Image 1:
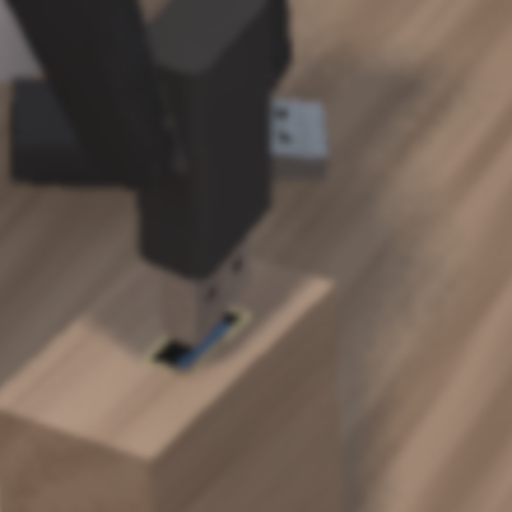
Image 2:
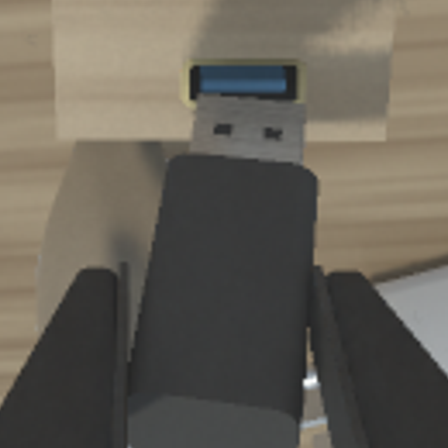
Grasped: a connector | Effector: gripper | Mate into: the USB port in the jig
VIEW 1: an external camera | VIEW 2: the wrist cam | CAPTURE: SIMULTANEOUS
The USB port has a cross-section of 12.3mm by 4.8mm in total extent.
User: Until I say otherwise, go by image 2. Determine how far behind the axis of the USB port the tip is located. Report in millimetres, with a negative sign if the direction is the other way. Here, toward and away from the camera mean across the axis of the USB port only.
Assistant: +1
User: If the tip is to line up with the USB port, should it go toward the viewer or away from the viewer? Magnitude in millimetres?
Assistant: 1 mm toward
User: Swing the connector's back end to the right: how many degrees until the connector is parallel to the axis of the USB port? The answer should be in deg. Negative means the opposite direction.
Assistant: +9
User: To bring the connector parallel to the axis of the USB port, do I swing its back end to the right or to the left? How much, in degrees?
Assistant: 9° right
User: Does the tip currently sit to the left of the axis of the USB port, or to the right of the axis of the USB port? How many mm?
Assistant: 1 mm right
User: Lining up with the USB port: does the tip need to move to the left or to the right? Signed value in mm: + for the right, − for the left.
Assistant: -1
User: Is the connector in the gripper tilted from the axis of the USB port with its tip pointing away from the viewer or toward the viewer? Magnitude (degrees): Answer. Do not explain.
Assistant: 6° toward
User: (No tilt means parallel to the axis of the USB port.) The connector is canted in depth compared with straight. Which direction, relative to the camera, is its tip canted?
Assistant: Toward the camera
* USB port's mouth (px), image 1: (196, 338)
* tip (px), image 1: (207, 308)
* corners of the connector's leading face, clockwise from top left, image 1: (219, 268), (253, 282), (196, 349), (161, 335)
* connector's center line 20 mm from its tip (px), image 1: (204, 177)
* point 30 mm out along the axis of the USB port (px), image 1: (183, 108)
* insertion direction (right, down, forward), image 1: [0.13, 0.80, 0.58]
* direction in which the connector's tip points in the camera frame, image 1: [0.13, 0.68, 0.73]
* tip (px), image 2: (251, 112)
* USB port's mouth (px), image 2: (243, 83)
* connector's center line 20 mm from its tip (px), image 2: (234, 244)
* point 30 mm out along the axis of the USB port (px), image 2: (263, 258)
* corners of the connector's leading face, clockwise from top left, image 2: (198, 92), (307, 102), (305, 133), (198, 122)
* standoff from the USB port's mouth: 4 mm
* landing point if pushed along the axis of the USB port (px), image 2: (249, 92)
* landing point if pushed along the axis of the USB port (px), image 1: (209, 338)
